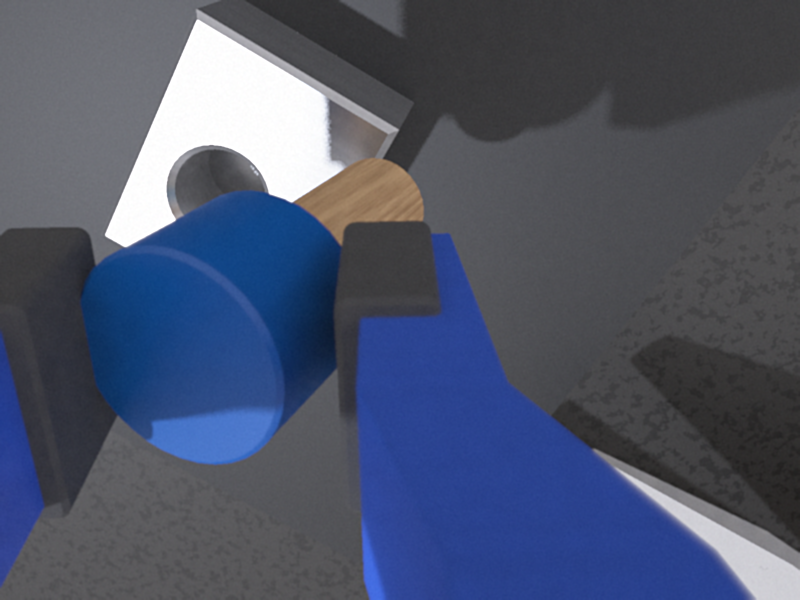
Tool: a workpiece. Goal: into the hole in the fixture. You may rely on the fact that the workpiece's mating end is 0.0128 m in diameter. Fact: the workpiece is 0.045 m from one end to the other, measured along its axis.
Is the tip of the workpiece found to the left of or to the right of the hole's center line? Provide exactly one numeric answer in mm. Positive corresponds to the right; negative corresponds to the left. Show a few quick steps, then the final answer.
Tip at (378, 205), hole at (217, 197)
Gap along the axis ≈ 11.8 mm
Pushed straight in, it lands at (391, 178)
Its miss has a component of 175.0 px to the right
Scale that way ≈ 6.65 px/mm
Offset = 175.0 / 6.65 = 26.3 mm
Final answer: 26.3
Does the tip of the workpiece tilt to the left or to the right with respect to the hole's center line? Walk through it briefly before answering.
Tip at (378, 205)
30 mm back along its center line: (260, 295)
If it were straight, that would be at (329, 303)
The difference has a component of 71.7 px to the left
At about 9.63 px/mm, that's 71.7 / 9.63 = 7.4 mm
Its rear end leans asin(7.4 / 30) = 14° that way, so its tip points to the right
Final answer: right
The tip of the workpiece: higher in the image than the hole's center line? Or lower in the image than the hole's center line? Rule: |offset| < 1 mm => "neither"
higher
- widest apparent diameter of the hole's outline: 97 px
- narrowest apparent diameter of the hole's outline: 84 px
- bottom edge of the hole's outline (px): (222, 241)
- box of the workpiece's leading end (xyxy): [334, 158, 423, 251]
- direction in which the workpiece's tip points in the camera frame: [0.38, -0.40, 0.83]
